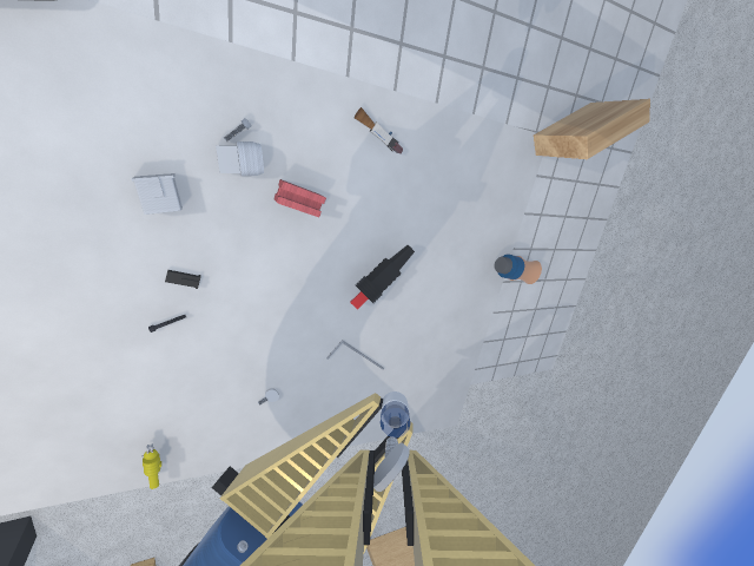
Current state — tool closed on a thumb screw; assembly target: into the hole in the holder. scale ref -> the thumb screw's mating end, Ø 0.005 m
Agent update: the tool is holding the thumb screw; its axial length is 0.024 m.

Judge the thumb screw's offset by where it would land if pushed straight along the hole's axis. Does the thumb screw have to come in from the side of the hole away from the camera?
Yes
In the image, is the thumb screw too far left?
Yes
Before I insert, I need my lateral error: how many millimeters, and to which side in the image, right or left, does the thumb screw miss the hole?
1.5 mm, left
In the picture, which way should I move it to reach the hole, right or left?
right
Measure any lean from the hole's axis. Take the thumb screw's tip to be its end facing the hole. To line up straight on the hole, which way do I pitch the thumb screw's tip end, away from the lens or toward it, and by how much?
Away from the lens, 3°
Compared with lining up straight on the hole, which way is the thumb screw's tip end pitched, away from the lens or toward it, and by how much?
Toward the lens, 3°
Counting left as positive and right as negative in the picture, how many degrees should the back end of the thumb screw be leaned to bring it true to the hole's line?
-2°
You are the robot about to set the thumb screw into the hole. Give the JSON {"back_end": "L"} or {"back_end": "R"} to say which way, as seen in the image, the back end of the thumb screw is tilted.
{"back_end": "L"}
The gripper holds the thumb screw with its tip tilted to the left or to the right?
The tip is tilted to the right.
